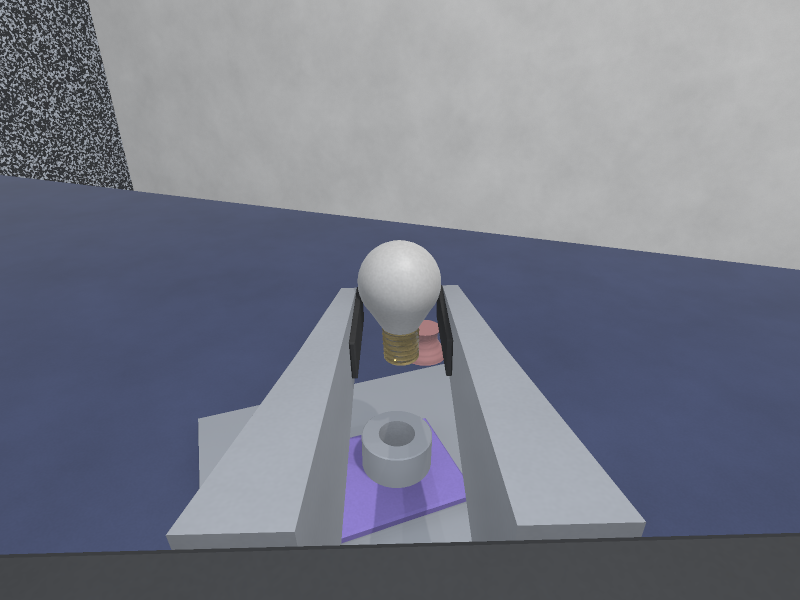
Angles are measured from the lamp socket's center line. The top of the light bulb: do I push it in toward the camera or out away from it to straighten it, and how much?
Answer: Out away from the camera, 2 degrees

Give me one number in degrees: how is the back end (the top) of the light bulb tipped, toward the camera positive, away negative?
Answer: +2°

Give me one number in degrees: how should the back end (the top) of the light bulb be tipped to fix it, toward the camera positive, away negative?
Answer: -2°

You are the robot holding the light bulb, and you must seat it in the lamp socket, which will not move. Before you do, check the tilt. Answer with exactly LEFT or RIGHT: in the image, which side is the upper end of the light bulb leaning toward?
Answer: LEFT

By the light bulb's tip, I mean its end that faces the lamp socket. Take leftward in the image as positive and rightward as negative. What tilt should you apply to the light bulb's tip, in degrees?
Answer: 2°

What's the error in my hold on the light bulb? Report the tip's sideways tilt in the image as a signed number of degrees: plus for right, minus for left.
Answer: 2°

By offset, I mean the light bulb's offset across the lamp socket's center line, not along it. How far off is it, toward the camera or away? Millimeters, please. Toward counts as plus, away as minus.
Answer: -2.3 mm

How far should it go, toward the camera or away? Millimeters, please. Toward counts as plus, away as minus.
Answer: +2.3 mm

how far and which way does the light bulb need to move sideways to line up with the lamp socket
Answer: 1.2 mm left

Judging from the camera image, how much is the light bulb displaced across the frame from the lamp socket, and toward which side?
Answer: 1.2 mm toward the right
